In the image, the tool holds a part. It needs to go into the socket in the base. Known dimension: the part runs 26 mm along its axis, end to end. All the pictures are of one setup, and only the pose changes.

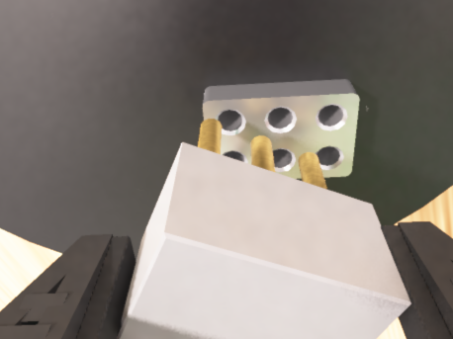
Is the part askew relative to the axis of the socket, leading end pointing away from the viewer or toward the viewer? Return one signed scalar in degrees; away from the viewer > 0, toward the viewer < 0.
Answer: 0.0

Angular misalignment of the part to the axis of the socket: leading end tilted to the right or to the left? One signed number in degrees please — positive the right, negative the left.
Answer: 0.0

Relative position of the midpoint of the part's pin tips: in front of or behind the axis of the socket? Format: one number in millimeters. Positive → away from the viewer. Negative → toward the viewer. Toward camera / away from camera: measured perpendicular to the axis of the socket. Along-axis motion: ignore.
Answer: 0.8

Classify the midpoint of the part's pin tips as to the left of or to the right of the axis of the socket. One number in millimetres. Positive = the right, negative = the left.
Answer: -5.2
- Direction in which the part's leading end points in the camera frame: [0.00, -0.49, 0.87]

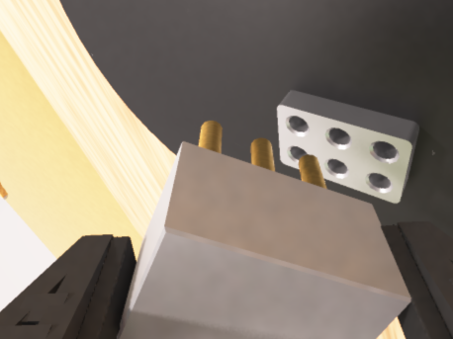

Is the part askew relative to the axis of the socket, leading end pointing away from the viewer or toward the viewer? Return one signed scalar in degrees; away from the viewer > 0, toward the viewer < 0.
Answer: 24.8

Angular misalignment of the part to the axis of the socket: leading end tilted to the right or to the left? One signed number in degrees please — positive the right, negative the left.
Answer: -24.7

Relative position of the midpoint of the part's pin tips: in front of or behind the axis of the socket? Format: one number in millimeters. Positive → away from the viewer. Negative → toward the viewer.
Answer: -5.1

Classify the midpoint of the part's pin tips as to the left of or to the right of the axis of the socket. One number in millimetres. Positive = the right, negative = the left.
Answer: -11.0
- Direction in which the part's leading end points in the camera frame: [0.00, -0.47, 0.88]

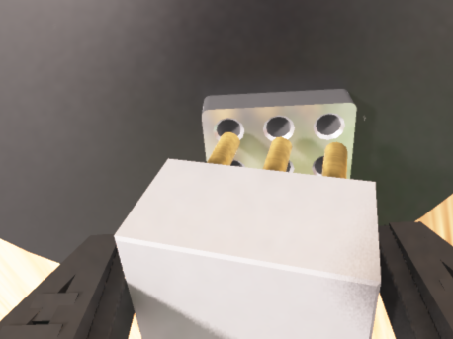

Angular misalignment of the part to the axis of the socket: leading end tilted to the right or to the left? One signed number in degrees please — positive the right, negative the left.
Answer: 14.7

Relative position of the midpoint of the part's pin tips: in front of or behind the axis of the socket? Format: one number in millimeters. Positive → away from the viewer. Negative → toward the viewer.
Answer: 0.3
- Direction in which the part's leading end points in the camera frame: [0.26, -0.46, 0.85]

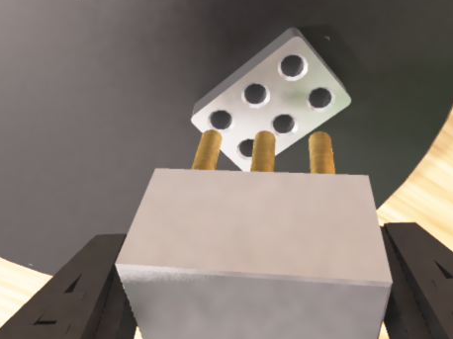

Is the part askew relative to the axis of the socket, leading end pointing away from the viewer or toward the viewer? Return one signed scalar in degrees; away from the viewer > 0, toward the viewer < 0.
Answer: -4.1

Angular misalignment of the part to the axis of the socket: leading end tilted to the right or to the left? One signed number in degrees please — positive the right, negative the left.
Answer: 7.4

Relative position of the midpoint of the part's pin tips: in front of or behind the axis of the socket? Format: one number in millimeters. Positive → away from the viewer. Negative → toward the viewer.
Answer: 2.2

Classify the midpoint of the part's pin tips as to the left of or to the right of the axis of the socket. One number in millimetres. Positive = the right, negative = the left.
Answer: -1.8
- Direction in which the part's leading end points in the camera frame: [0.12, -0.54, 0.83]

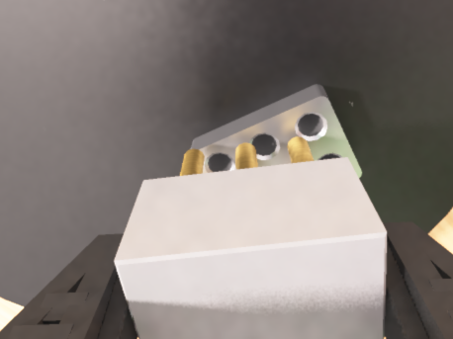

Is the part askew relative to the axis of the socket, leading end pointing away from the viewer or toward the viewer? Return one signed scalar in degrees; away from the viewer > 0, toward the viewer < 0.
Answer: 1.0

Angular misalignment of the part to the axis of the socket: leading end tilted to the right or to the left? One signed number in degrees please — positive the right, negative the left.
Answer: -2.7

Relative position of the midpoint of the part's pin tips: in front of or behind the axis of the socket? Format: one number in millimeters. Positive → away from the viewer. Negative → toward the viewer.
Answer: 0.0

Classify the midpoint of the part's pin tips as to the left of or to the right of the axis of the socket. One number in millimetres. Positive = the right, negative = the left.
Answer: -4.2
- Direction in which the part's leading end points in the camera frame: [-0.01, -0.39, 0.92]

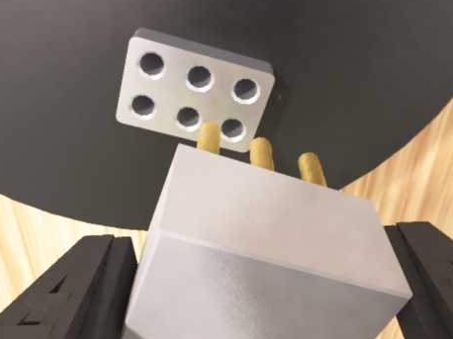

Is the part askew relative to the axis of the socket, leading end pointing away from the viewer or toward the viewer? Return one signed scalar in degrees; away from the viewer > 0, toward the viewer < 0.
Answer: 0.0

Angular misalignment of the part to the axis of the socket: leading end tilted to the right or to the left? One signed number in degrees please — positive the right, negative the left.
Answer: 0.0

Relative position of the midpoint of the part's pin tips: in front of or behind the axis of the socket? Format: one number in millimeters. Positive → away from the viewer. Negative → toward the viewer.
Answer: 6.2

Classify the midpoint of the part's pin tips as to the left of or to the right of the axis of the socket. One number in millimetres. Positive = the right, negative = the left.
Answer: 10.0
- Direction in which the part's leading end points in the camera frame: [0.00, -0.47, 0.88]

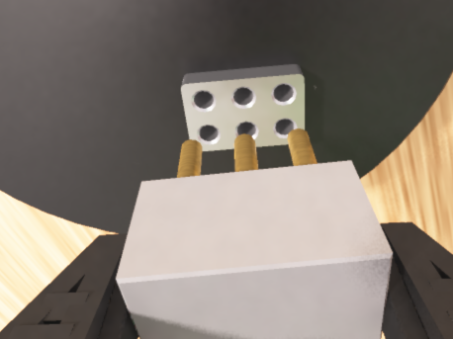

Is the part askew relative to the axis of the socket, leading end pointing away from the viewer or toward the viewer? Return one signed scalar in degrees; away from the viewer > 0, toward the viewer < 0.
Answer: -1.1

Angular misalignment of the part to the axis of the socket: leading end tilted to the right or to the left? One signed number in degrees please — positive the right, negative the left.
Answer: -0.8

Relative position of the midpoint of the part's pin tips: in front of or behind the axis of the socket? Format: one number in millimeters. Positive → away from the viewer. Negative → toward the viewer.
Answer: -3.1

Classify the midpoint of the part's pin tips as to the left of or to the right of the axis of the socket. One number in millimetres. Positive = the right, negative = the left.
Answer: -0.2
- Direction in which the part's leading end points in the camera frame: [-0.03, -0.50, 0.87]
